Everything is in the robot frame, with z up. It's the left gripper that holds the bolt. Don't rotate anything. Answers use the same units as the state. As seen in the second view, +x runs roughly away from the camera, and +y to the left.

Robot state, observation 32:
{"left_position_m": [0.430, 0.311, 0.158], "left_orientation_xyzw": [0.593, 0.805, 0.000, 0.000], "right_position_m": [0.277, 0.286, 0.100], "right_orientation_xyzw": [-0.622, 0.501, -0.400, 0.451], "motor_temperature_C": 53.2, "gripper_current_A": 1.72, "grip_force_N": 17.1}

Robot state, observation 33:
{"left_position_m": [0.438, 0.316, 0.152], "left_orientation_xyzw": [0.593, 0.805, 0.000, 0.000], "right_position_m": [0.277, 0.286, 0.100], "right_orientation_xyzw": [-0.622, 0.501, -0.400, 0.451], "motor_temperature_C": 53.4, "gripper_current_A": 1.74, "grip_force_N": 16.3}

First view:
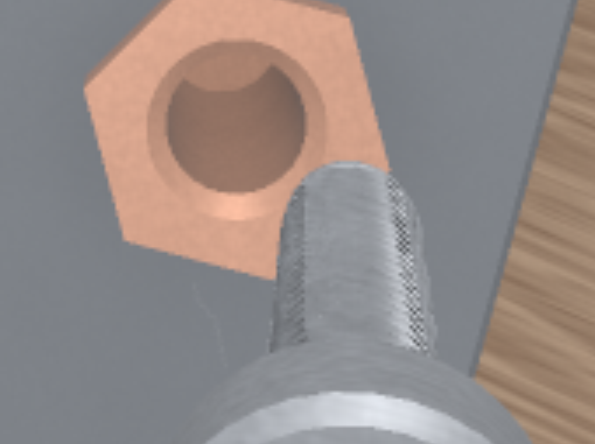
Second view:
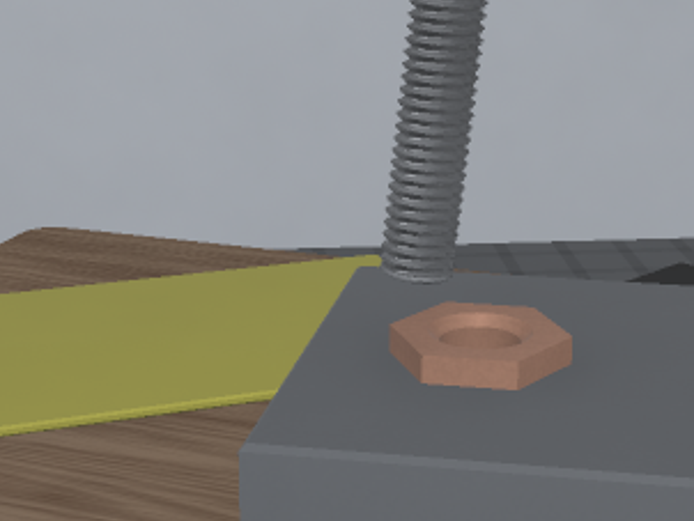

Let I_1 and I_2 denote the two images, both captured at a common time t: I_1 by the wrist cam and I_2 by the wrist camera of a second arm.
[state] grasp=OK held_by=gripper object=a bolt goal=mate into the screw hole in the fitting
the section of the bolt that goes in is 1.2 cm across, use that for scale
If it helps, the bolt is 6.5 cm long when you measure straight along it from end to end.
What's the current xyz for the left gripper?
[0.438, 0.316, 0.152]
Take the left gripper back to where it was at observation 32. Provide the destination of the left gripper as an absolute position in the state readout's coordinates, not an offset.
[0.430, 0.311, 0.158]
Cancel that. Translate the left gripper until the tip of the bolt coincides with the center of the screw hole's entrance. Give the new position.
[0.434, 0.305, 0.144]
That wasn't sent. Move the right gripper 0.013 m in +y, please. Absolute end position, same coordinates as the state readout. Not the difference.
[0.277, 0.299, 0.100]
